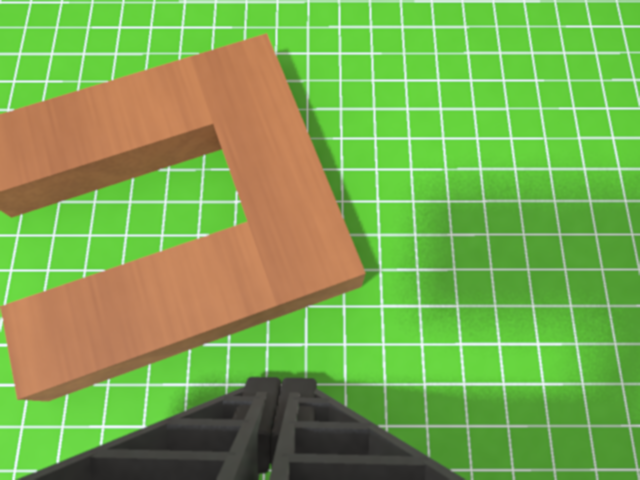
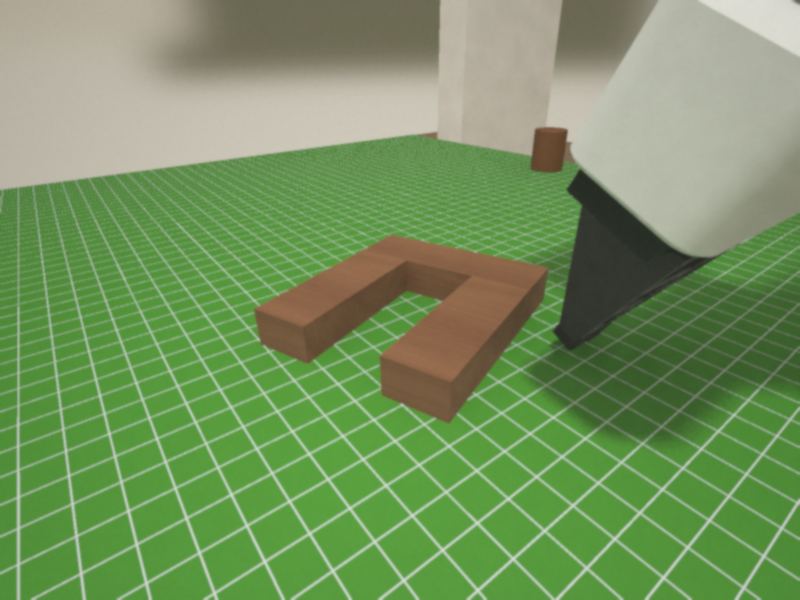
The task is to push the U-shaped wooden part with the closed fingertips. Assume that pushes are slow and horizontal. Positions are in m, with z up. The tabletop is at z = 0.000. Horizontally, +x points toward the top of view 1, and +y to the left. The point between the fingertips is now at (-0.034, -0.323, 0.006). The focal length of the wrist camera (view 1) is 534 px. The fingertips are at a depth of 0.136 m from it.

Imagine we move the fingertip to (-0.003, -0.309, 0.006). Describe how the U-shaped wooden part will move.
It slides along with almost no turn.
